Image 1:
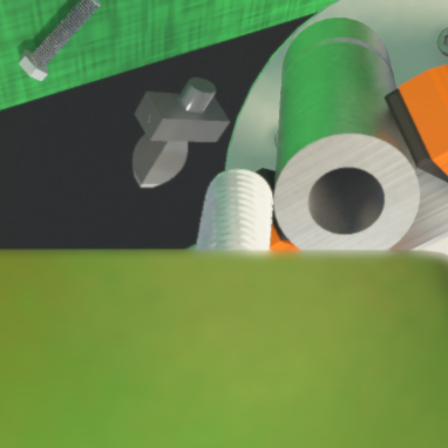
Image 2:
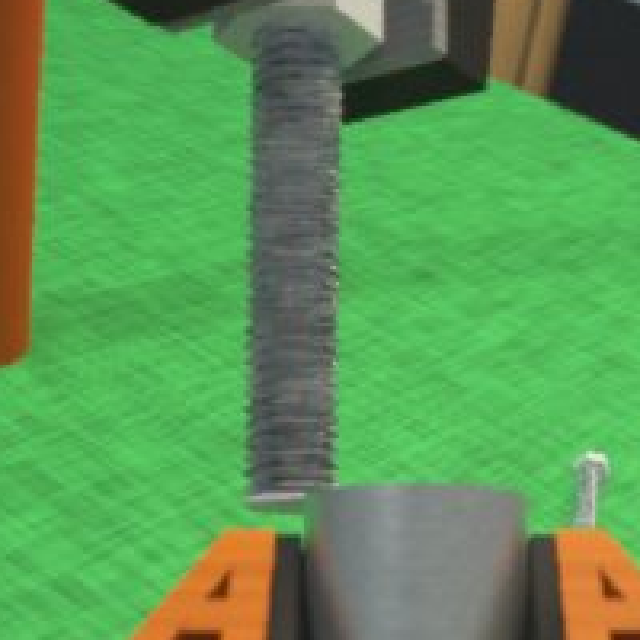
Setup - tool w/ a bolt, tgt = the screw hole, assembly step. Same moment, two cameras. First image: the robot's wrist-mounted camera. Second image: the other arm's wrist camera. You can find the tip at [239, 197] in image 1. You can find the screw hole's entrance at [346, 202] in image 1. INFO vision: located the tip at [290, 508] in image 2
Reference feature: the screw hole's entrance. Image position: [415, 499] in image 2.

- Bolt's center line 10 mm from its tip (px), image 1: [233, 243]
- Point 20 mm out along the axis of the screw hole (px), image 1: [354, 305]
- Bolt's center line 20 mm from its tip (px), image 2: [294, 271]
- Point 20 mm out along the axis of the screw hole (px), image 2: [415, 247]
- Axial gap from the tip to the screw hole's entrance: 0.3 mm
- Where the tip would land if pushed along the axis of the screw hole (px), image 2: [290, 512]
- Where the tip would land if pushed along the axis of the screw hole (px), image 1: [239, 195]

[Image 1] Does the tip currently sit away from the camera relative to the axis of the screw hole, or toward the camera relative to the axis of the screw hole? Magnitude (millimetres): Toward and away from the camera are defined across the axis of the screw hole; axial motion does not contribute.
Toward, 0.6 mm

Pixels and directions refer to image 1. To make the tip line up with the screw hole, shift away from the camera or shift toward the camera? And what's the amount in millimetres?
Away, 0.6 mm

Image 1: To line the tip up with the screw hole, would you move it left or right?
Right

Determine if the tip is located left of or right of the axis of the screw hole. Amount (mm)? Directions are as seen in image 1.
Left, 12.6 mm
